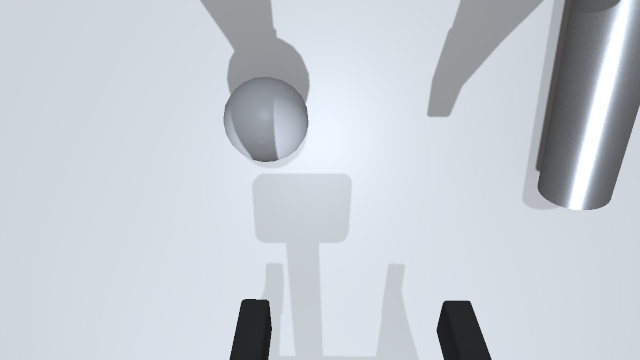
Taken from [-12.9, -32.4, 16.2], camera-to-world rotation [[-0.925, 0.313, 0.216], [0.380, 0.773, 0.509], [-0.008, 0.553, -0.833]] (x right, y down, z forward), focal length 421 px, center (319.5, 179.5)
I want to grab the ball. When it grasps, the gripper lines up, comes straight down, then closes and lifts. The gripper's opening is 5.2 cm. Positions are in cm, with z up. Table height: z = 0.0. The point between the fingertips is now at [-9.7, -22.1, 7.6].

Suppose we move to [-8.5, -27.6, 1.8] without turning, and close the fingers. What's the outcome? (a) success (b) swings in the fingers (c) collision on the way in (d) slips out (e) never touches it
a

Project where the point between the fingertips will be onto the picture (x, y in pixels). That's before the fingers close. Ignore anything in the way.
[262, 100]
